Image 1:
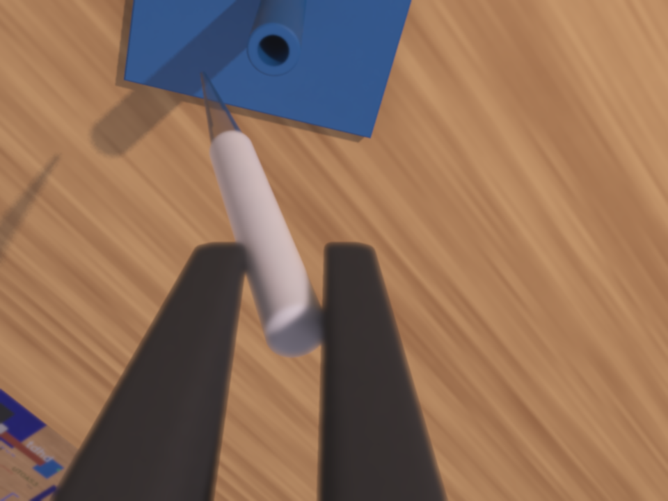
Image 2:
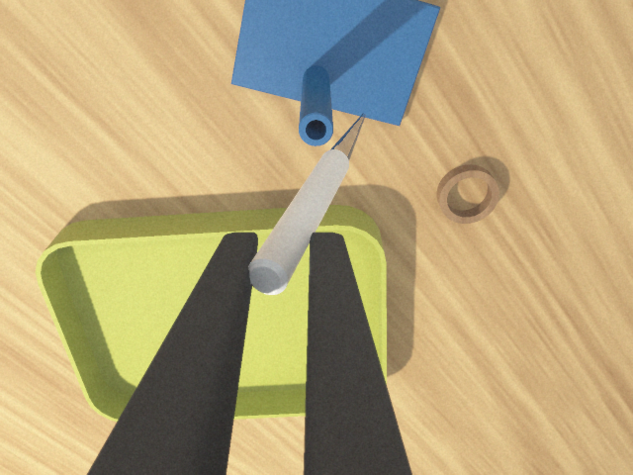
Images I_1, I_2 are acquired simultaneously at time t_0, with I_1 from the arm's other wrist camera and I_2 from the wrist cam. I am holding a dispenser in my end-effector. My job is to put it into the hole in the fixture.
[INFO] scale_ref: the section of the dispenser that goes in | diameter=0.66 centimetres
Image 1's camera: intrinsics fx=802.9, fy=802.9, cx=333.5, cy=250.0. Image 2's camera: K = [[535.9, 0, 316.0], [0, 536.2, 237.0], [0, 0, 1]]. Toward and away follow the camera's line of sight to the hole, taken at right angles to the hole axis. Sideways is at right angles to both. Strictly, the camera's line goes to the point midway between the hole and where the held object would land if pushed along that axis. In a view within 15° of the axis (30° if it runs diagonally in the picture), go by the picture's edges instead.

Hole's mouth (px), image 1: (273, 50)
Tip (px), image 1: (203, 74)
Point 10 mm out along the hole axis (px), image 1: (270, 65)
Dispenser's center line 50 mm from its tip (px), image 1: (237, 169)
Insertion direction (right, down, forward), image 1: [0.00, -0.51, 0.86]
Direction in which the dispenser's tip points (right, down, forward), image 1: [-0.25, -0.50, 0.83]
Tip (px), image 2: (363, 115)
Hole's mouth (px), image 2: (316, 130)
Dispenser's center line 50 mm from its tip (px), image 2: (328, 174)
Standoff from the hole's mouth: 0.3 mm
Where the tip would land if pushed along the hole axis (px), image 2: (363, 114)
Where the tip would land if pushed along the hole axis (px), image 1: (203, 73)
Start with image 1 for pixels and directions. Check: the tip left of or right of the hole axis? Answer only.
Left
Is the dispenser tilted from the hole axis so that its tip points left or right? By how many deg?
Left, 14 degrees
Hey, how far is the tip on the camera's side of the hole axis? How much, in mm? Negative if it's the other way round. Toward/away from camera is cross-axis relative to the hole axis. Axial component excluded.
-10.4
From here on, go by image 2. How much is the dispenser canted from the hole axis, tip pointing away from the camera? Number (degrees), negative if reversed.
2
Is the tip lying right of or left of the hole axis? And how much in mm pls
Right, 16.3 mm
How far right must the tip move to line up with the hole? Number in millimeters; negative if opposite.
-16.3
